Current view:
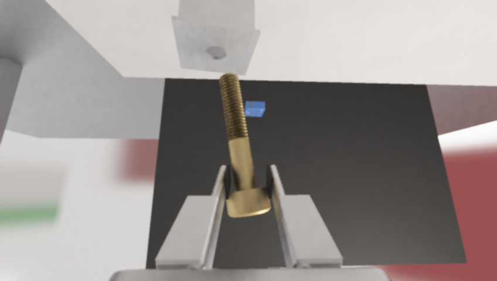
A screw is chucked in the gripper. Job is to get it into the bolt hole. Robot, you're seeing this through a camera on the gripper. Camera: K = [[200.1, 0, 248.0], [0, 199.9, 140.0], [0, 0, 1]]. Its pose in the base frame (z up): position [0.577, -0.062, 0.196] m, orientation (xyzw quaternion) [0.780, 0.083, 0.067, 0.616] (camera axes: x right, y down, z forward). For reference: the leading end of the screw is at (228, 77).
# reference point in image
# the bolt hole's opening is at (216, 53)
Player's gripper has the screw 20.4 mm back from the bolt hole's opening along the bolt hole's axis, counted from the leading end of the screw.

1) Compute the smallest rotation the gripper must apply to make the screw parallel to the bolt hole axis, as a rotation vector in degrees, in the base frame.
[1, -9, 0]
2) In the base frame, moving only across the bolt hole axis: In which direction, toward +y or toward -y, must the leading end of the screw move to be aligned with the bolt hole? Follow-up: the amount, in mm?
1.4 mm +y
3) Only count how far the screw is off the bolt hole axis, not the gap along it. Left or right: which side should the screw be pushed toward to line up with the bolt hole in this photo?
left
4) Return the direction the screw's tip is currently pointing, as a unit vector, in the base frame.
[-0.16, -0.02, -0.99]
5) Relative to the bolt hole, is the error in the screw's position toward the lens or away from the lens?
Away from the lens
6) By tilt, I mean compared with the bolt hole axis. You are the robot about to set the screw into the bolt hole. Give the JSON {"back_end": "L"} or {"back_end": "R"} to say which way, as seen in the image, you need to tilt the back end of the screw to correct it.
{"back_end": "L"}
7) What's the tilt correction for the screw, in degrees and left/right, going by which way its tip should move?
9° right
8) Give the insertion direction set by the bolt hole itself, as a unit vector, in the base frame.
[0.00, 0.00, -1.00]
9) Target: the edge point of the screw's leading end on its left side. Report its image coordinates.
(219, 78)
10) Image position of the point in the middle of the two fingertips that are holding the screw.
(248, 174)
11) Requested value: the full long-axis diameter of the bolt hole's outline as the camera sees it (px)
21
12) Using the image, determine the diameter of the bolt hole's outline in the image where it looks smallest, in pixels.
13
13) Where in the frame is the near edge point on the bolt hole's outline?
(215, 46)
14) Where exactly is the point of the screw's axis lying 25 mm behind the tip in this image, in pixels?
(233, 106)
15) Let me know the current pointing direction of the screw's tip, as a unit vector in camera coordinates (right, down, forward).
[-0.16, -0.96, 0.22]
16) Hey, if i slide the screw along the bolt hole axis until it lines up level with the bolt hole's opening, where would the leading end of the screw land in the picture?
(229, 56)
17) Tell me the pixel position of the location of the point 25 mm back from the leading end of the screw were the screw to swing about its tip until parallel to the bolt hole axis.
(228, 106)
